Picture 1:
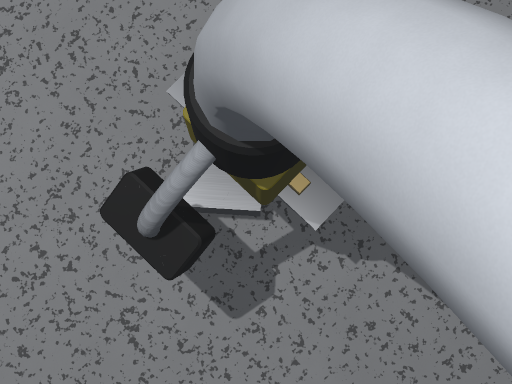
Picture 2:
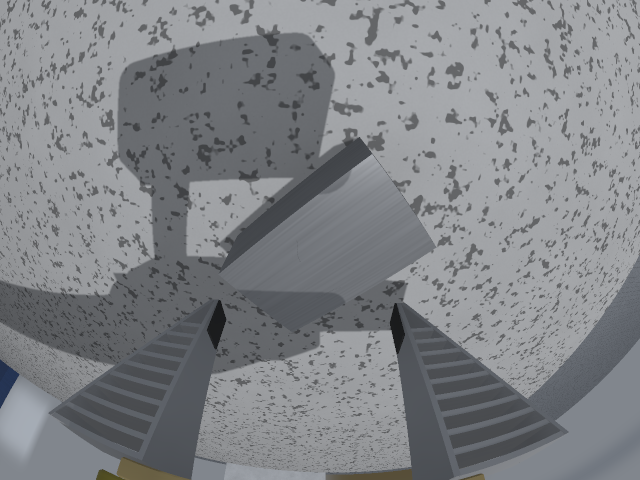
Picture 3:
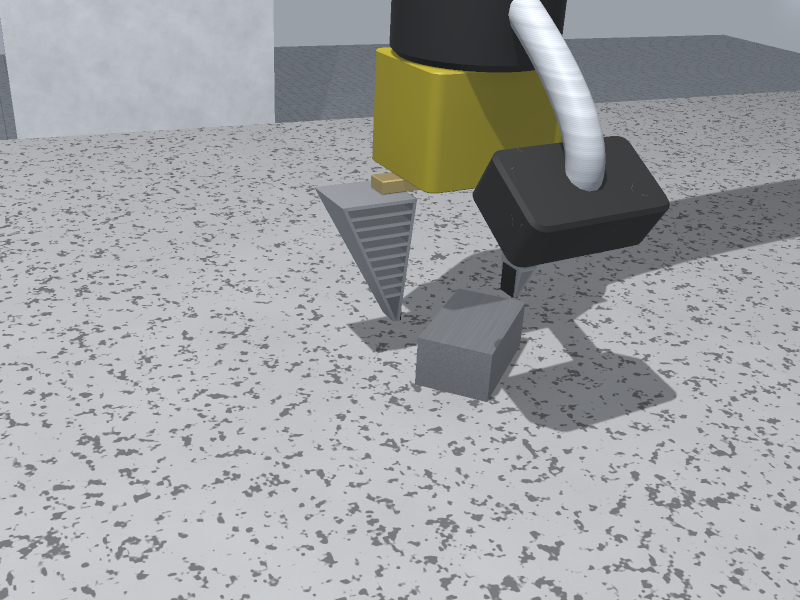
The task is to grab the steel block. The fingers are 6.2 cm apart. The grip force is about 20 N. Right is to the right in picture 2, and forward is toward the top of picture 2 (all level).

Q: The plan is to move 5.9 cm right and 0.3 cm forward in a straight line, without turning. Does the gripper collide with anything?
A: Yes
